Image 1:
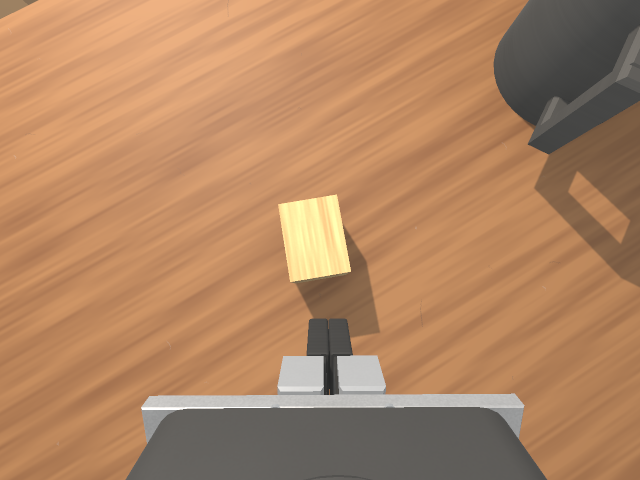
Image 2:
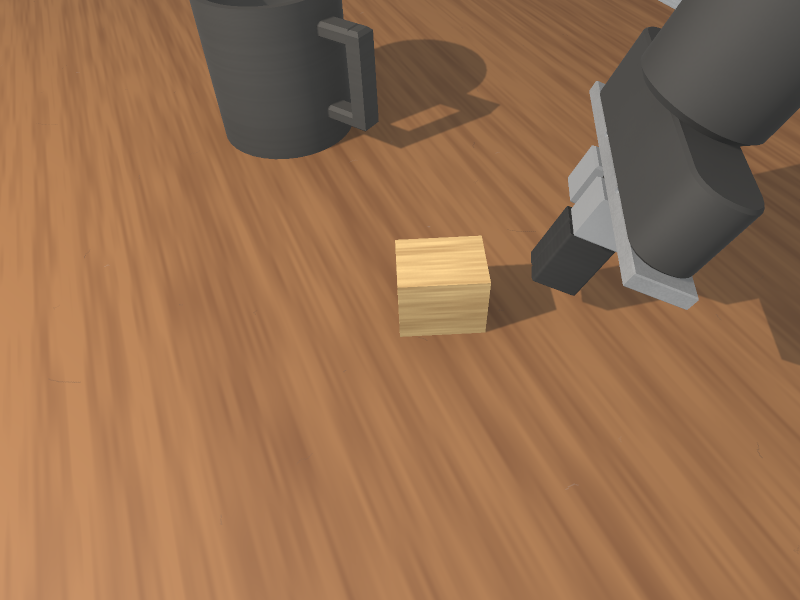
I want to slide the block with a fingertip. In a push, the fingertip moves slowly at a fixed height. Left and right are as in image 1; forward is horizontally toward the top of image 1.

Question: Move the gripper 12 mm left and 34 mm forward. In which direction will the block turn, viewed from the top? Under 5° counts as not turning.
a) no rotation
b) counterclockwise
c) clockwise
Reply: c
